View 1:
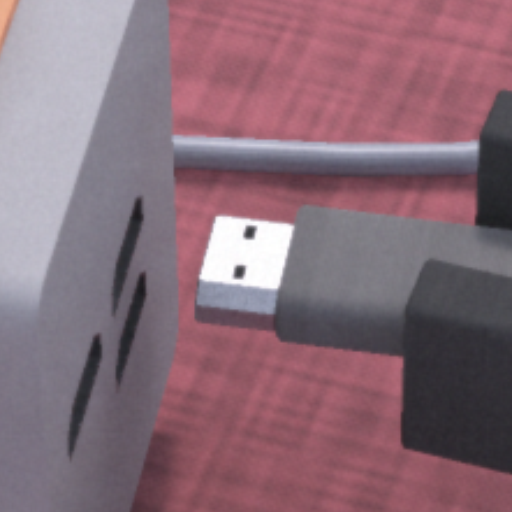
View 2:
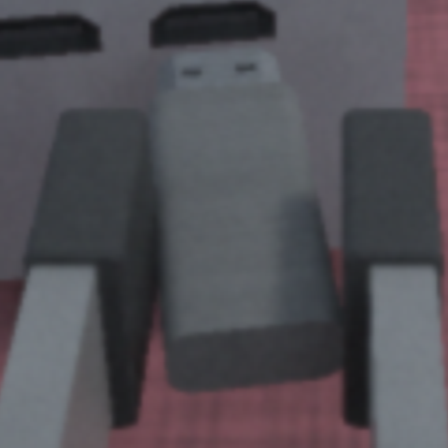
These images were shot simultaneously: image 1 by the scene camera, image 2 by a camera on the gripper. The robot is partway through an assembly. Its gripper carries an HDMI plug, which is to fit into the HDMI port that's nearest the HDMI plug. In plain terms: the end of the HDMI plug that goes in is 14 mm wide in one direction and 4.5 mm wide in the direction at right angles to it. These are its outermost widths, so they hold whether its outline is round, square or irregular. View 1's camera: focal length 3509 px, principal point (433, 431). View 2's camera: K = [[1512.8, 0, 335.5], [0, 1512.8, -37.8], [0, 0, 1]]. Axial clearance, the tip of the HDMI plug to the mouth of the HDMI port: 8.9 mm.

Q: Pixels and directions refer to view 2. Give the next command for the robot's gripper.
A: It's lined up and straight, so guide it straight in.
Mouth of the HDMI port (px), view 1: (127, 249)
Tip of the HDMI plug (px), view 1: (206, 262)
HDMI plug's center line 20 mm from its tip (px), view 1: (387, 284)
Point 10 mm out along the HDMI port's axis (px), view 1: (217, 261)
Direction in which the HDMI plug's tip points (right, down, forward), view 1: [-0.99, -0.13, 0.08]
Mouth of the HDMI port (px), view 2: (212, 22)
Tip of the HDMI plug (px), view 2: (216, 65)
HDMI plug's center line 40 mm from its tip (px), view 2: (249, 308)
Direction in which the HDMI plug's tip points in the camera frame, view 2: [-0.15, -0.51, 0.85]
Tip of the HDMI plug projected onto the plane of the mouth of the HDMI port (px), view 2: (211, 23)
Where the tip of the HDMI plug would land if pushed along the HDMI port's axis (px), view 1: (126, 251)
